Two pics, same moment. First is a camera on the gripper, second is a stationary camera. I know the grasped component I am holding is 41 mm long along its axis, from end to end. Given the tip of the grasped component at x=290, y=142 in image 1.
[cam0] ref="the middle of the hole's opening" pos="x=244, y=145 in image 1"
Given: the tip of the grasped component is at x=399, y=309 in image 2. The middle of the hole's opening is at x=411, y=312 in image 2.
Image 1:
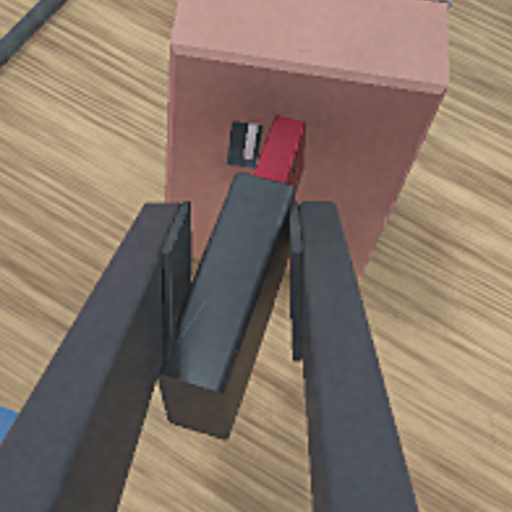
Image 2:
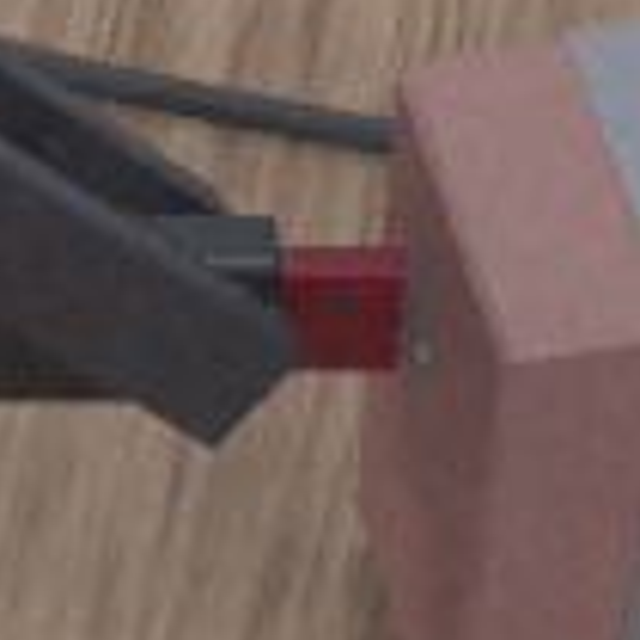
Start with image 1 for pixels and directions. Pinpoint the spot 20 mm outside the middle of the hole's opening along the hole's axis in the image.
x=227, y=262
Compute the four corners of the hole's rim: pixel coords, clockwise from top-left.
x=231, y=120, x=263, y=125, x=255, y=168, x=225, y=164
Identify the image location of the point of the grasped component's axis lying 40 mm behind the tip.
x=197, y=401
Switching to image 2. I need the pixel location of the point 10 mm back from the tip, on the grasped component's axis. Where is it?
x=293, y=310
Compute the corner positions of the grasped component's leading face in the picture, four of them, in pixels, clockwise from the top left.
x=403, y=243, x=407, y=275, x=395, y=374, x=392, y=343
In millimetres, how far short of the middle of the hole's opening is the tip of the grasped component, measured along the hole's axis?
3.5 mm
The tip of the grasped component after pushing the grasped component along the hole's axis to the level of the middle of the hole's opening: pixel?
x=435, y=304
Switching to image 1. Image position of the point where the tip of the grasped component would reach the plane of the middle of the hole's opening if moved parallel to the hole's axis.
x=292, y=123
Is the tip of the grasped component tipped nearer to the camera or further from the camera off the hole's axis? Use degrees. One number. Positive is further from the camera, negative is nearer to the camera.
1.3
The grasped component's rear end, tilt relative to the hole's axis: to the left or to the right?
Left
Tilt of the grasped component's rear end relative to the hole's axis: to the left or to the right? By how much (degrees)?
Left, 11.1°
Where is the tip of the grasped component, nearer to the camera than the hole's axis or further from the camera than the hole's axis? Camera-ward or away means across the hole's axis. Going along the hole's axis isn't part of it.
Nearer
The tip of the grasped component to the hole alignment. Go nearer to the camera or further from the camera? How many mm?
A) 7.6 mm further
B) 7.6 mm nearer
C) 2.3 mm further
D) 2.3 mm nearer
A
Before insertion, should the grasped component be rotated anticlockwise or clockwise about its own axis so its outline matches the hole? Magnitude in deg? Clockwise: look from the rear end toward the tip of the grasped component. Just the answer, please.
Clockwise, 6.8°
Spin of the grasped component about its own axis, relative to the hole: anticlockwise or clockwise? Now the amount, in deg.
Anticlockwise, 6.8°
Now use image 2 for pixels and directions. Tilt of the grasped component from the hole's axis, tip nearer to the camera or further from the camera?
Nearer
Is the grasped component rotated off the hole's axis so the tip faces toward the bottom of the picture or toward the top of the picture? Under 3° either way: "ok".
Down
